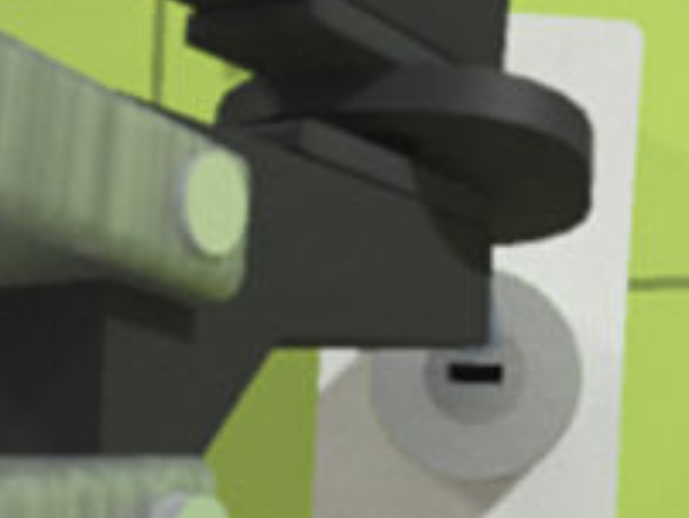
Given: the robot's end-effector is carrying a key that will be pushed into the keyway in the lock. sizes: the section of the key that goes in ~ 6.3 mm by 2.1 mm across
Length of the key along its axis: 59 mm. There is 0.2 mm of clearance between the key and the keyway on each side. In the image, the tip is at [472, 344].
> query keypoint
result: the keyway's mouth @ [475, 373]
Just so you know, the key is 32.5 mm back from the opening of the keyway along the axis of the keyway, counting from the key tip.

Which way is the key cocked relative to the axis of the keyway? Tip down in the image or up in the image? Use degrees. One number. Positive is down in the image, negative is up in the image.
9
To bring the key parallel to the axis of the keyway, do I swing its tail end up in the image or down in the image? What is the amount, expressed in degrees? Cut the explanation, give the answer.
down, 9 degrees
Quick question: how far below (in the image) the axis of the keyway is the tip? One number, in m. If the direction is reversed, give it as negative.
0.0000
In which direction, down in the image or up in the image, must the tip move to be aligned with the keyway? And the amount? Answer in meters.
0.0000 m
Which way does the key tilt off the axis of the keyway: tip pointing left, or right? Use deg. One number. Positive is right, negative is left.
5
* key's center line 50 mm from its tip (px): [399, 143]
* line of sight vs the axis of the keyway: 5 degrees
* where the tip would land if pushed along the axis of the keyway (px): [475, 373]
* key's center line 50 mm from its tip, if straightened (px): [462, 259]
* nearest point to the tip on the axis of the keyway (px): [471, 344]
